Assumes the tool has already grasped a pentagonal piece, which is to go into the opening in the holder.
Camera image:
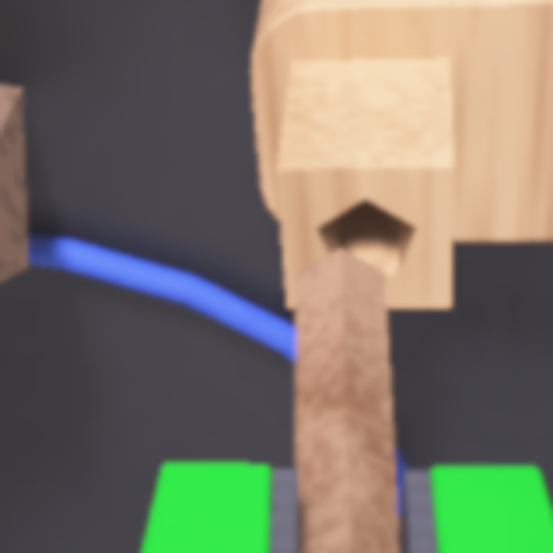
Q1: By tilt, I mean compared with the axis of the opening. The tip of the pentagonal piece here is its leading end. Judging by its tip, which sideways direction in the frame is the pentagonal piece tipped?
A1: Left
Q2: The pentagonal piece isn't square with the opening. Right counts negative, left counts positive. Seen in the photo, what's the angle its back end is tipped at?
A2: -4°
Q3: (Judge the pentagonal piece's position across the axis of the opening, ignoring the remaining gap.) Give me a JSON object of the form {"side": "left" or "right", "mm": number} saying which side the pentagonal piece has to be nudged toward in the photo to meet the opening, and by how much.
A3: {"side": "right", "mm": 3}
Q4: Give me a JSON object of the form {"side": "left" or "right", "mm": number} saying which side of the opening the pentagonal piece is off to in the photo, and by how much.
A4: {"side": "left", "mm": 3}
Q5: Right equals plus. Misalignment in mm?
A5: -3 mm
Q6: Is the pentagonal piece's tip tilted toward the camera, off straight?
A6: Yes.
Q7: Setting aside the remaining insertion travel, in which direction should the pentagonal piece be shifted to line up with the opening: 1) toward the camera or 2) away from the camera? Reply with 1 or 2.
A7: 1
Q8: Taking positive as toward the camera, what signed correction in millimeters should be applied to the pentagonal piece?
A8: +3 mm
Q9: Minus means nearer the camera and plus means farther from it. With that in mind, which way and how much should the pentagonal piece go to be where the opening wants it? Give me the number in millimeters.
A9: -3 mm
